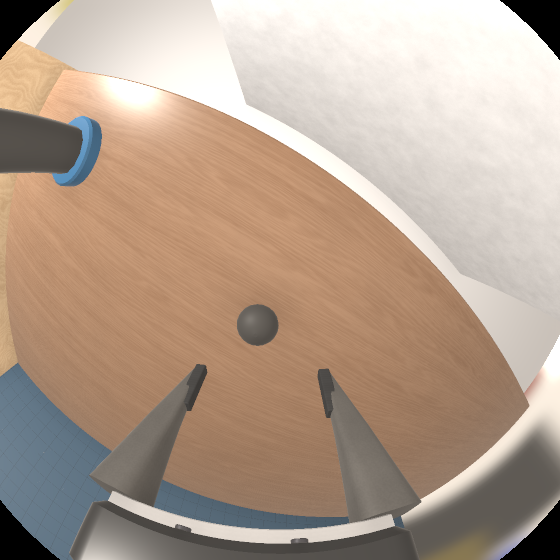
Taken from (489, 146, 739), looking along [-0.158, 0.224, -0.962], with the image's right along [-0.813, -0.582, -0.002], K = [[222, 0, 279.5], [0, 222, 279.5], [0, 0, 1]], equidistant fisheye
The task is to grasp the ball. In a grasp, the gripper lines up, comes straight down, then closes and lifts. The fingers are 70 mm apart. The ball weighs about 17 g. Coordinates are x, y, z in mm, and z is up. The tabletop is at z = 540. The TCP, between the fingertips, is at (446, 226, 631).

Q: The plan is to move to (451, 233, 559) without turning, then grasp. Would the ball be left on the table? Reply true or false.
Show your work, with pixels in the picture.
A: Open fingertips: (221, 323) and (297, 325)
Their height above the table: 19 mm
Way in: clear.
The fingers overlap it by 19 mm from their tips.
Width at the pads: 37 mm
Once gripped, the pads press on it head-on.
Weight: about 17 g
Center of mass: (257, 324), 1 mm horizontally from the middle of where it's gripped
The pads can hold that.
Answer: false
